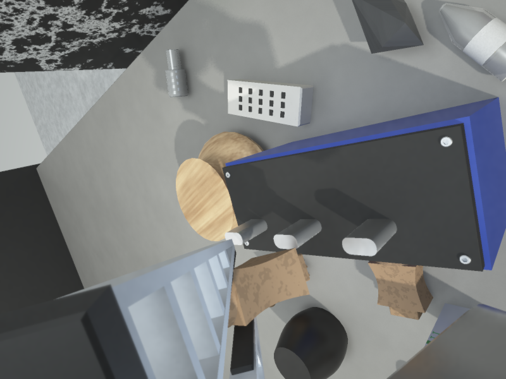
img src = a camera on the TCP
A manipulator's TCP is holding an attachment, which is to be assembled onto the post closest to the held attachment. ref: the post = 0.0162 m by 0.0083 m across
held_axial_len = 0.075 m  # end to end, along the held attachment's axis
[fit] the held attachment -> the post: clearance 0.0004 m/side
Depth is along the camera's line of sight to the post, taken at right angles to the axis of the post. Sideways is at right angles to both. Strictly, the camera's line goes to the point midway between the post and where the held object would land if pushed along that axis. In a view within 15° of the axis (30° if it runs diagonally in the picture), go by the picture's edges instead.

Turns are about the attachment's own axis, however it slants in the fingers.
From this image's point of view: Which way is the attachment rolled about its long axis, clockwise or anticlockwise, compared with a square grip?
anticlockwise
